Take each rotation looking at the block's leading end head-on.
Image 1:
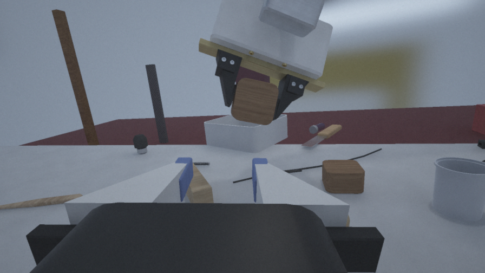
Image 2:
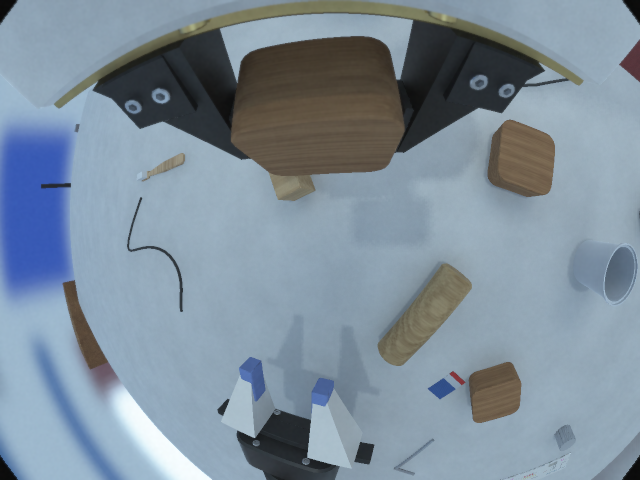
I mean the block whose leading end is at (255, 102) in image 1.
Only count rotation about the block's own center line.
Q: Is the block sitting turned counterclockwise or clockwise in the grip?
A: Counterclockwise

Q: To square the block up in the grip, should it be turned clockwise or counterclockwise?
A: Clockwise

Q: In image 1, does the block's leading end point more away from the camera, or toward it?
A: Toward
